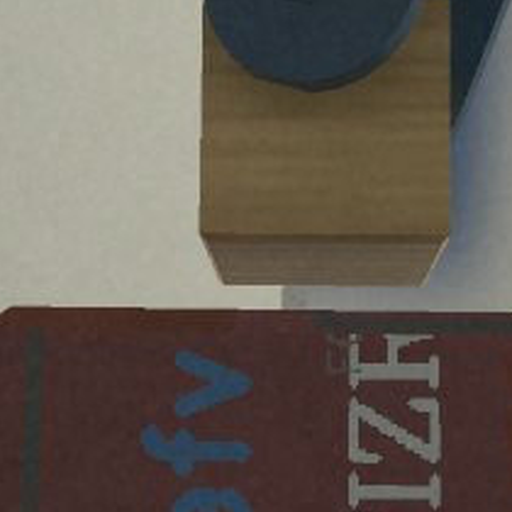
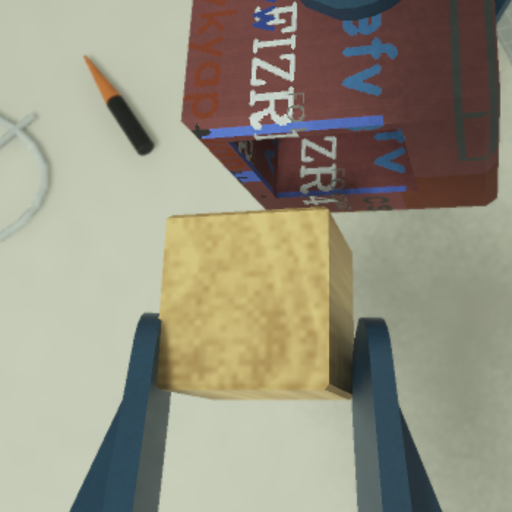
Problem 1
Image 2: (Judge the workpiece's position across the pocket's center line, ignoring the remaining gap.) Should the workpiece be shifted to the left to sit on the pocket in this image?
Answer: No
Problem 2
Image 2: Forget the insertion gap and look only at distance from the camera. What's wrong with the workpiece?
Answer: Too far from the camera.
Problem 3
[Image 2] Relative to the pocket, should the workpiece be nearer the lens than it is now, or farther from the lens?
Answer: Nearer
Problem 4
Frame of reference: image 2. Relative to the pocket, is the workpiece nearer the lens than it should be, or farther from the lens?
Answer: Farther
